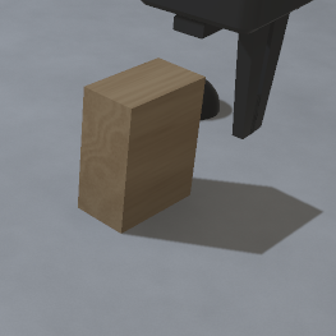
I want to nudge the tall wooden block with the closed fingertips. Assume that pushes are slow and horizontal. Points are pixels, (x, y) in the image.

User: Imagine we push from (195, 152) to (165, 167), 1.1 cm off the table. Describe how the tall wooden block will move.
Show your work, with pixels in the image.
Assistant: In the image, it goes mostly left.
The center of mass is at (140, 143). Projected to the push's height, it's at (136, 183).
The push's line passes through the center of mass.
Pushing left, through the center of mass, slides it with almost no turn.
Answer: It slides along with almost no turn.
